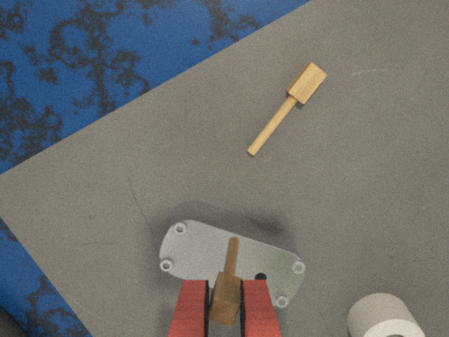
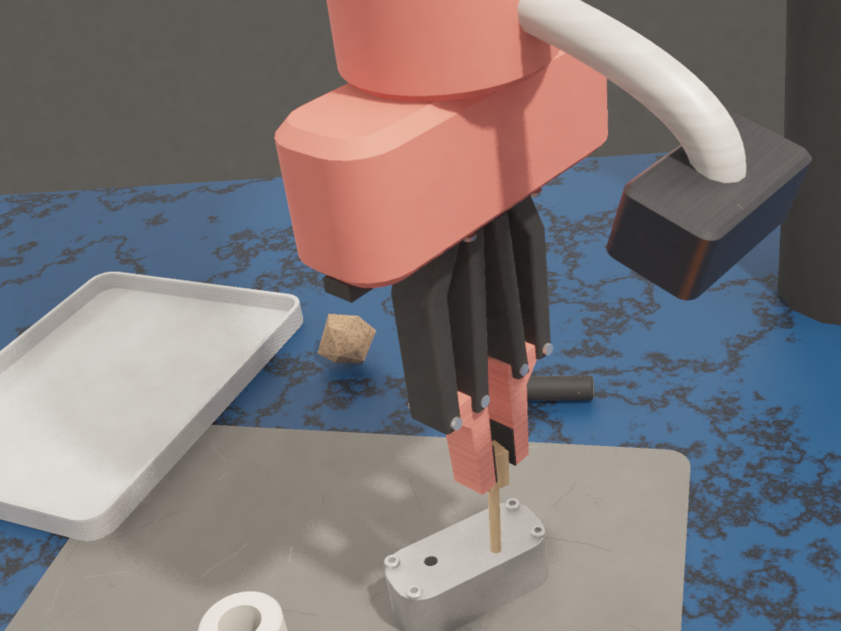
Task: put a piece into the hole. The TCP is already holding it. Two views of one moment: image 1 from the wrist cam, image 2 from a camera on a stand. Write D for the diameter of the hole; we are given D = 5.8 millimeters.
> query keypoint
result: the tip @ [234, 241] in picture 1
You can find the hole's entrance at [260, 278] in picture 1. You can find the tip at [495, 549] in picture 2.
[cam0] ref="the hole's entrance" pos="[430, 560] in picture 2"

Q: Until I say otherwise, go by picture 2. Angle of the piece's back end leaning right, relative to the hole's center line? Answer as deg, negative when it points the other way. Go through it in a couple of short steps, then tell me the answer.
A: Tip at [495, 549]
30 mm back along its center line: [493, 489]
If it were straight, that would be at [488, 493]
The difference has a component of 5.4 px right
At about 2.57 px/mm, that's 5.4 / 2.57 = 2.1 mm
Its back end leans asin(2.1 / 30) = 4° that way, so its tip points left
So: 4
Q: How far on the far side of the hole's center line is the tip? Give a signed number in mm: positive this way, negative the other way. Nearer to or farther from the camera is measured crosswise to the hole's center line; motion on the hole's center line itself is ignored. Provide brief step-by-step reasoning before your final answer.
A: Picture 2: tip at [495, 549], hole at [430, 560]
Picture 1: tip at [234, 241], hole at [260, 278]
Let g be the gap along the axis, d the offset away from picture 2's camera, and s the offset to the right in picture 2
s ≈ 27.0 mm
In picture 2 it looks -0.3 mm out along the axis: 0.71 g + 0.7 d - 0.03 s = -0.3
In picture 1 it looks -9.2 mm across the axis (right is positive): -0.79 d - 0.61 s = -9.2
Solving: g = 9.8 mm, d = -9.2 mm
So: -9.2
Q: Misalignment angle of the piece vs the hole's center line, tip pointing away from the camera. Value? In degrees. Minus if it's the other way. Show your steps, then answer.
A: If it were straight, the piece would be seen about 45° from end-on
It's seen about 49° from end-on
Its back end leans 49 - 45 = 4° farther from the camera, so its tip points closer to the camera
So: -4
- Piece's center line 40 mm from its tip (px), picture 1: [225, 295]
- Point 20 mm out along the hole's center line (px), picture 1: [264, 304]
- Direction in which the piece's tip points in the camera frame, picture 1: [0.09, -0.31, 0.95]
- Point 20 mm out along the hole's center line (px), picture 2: [424, 525]
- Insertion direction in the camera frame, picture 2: [0.13, 0.84, 0.53]
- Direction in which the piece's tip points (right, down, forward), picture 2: [0.06, 0.88, 0.48]
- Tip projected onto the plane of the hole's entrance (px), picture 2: [498, 566]
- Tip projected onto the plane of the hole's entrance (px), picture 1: [233, 231]
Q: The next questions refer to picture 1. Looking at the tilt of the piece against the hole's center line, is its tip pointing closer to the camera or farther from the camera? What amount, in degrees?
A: Farther, 1°
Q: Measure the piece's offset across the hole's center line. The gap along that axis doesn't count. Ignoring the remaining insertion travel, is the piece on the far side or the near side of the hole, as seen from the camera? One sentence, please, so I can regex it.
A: It is on the near side.
